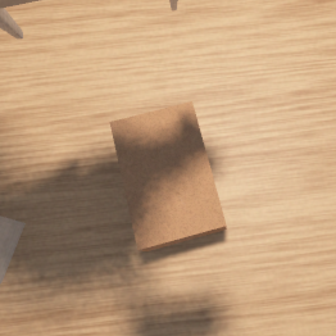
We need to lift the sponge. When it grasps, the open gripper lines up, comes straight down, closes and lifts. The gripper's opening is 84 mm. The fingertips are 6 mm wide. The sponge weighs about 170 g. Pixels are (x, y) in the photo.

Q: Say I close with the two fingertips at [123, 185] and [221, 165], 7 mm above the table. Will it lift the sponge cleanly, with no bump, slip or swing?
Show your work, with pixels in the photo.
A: Way in: clear.
The fingers overlap it by 22 mm from their tips.
Width at the pads: 68 mm
Once gripped, the pads press on it head-on.
Weight: about 170 g
Center of mass: [169, 176], 3 mm horizontally from the middle of where it's gripped
The pads can hold that.
Answer: Yes.
